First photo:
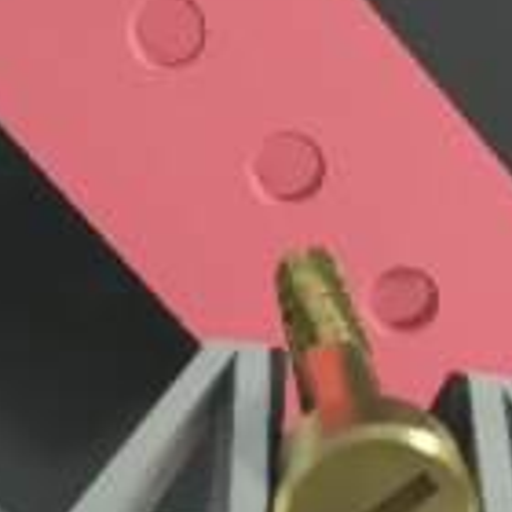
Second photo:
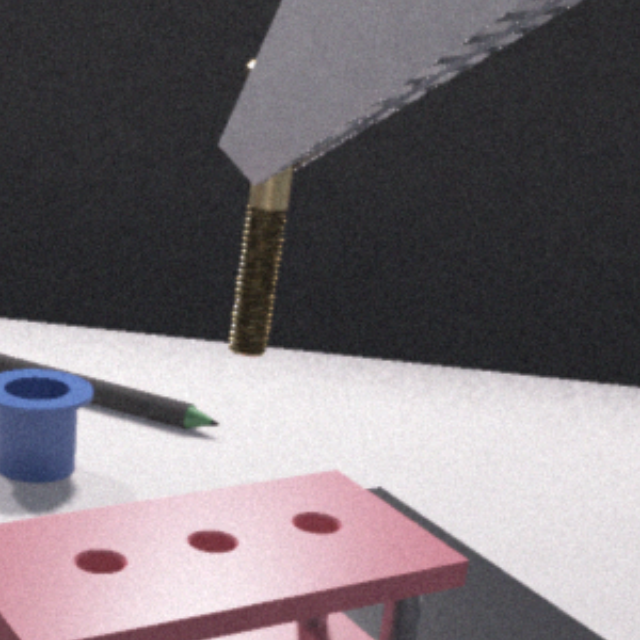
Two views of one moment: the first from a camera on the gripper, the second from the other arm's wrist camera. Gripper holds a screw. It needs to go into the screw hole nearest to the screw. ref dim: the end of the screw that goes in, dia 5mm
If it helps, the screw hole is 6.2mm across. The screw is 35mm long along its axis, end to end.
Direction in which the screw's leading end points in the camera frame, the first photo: [0.03, -0.33, 0.94]
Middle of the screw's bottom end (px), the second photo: (247, 351)
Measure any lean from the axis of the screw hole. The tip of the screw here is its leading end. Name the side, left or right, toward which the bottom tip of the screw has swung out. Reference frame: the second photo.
left
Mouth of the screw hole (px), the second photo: (212, 541)
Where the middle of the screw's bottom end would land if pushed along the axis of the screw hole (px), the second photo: (230, 541)
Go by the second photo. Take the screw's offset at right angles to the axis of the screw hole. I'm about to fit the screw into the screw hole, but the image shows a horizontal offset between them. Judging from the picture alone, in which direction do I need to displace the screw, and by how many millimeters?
Left, 2.4 mm.
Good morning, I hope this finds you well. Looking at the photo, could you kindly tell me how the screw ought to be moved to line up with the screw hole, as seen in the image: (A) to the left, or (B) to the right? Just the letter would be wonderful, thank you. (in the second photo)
A
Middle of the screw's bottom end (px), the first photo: (308, 277)
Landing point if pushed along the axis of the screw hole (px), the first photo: (294, 194)
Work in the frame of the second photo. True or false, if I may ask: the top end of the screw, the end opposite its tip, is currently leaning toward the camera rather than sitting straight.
False
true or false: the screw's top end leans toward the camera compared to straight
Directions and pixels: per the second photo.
false
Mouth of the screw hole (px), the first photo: (286, 170)
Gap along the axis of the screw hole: 27.0 mm
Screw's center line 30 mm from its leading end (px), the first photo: (362, 469)
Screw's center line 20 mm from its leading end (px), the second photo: (269, 194)
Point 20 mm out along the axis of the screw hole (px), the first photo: (294, 223)
